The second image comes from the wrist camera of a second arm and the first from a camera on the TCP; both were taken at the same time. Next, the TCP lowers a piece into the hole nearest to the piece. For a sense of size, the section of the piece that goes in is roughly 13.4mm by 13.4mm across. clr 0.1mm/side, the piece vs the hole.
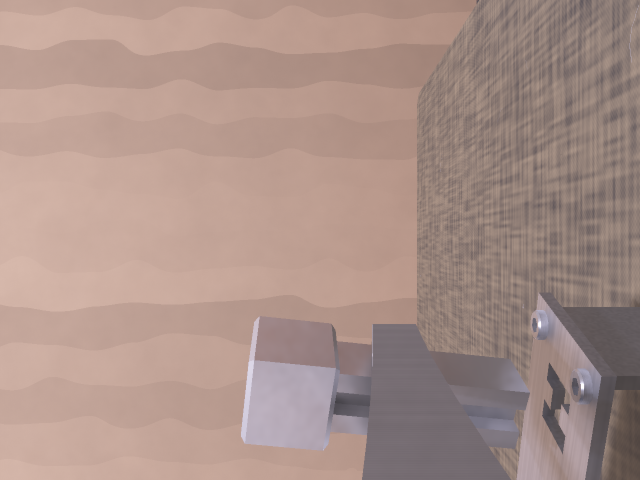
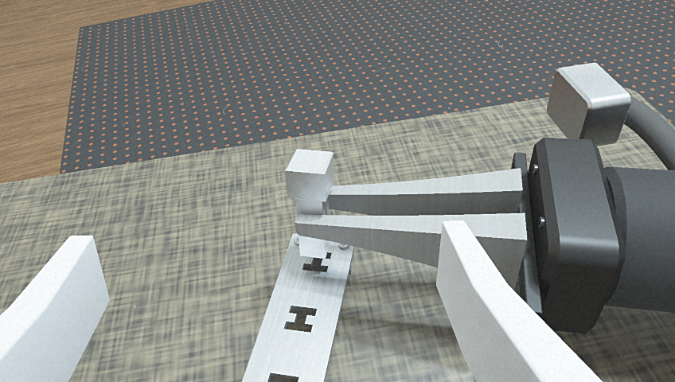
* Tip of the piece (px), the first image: (512, 402)
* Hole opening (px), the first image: (555, 406)
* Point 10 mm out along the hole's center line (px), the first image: (508, 406)
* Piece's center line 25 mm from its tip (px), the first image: (396, 391)
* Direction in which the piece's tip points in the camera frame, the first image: [0.99, 0.11, 0.07]
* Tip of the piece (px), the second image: (315, 248)
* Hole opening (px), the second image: (317, 261)
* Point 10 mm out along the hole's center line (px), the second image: (315, 249)
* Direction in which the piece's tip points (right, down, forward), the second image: [0.03, 0.81, 0.59]
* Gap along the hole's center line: 9.2 mm
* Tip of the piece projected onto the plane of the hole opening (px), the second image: (317, 259)
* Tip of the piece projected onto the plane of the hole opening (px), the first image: (556, 402)
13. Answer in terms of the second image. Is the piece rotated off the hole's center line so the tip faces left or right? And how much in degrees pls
4° left
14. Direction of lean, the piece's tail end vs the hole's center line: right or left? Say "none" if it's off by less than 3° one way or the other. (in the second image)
Right
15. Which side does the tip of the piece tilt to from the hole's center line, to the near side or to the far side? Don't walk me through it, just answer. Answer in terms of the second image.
Near side
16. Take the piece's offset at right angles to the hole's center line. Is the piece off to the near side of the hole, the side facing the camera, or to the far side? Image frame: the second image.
far
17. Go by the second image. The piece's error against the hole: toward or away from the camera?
Away
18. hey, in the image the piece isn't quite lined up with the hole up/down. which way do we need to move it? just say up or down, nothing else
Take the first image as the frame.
down
